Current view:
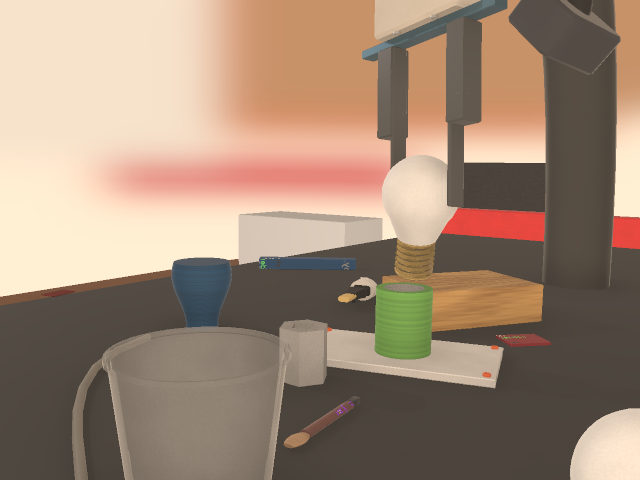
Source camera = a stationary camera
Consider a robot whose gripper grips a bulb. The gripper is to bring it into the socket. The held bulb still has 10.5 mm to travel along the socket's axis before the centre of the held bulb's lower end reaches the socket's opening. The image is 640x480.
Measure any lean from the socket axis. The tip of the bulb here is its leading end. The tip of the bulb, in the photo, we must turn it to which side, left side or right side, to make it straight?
right

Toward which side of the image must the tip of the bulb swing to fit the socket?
Right

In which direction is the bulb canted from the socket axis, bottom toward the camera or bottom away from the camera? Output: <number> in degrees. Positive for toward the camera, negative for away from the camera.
-19

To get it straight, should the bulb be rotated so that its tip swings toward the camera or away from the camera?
Toward the camera

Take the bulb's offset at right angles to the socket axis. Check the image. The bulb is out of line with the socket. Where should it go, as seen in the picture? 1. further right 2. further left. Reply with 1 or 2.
2

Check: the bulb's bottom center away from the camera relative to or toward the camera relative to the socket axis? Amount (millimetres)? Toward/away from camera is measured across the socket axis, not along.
Hard to tell from this view: somewhere between 2 mm toward and 13 mm away. A closer look or another angle would help.
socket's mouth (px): [404, 287]
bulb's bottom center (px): [413, 272]
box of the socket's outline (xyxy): [384, 283, 424, 291]
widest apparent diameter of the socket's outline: 40 px
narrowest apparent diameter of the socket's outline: 8 px
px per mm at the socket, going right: 1.5
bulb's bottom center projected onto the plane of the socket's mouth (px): [412, 287]
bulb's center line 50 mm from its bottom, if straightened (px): [415, 197]
